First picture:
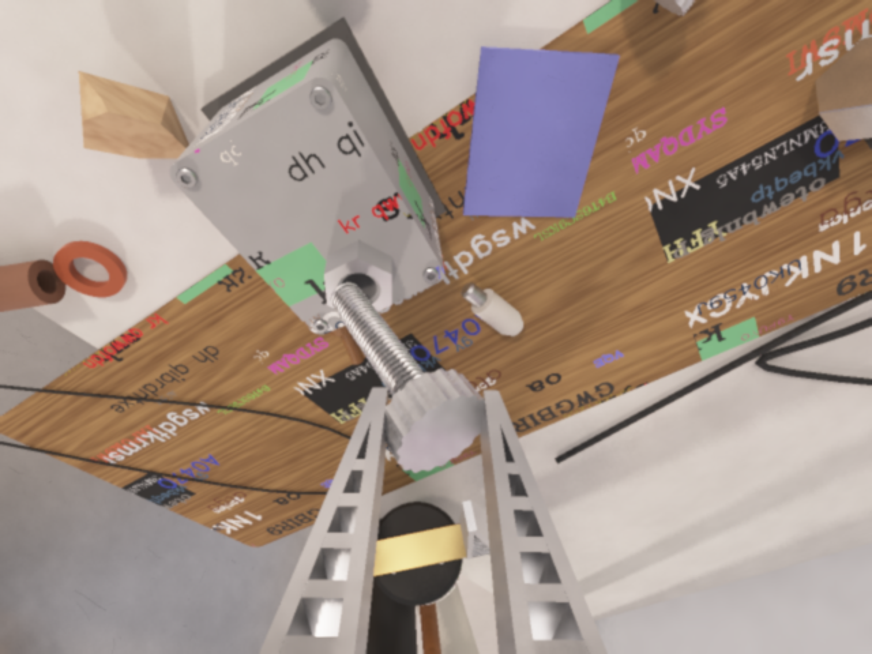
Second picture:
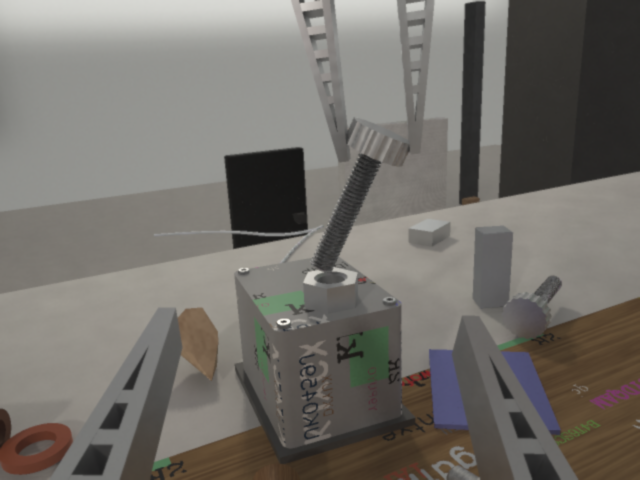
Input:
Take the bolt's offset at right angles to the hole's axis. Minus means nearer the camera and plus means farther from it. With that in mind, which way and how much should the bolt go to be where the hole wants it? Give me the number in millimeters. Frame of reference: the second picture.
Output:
-1.9 mm
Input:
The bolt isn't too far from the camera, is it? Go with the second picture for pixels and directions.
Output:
Yes, it is.
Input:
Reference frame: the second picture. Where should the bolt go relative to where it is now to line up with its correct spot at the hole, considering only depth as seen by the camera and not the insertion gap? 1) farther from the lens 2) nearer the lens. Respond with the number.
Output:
2
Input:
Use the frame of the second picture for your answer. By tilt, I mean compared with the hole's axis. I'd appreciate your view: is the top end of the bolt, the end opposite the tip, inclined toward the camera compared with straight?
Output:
Yes
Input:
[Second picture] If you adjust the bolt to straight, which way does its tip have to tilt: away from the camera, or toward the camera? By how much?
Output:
Toward the camera, 3 degrees
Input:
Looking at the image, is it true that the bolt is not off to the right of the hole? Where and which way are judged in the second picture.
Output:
Yes
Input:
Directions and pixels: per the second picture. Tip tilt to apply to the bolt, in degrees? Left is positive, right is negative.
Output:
-25°
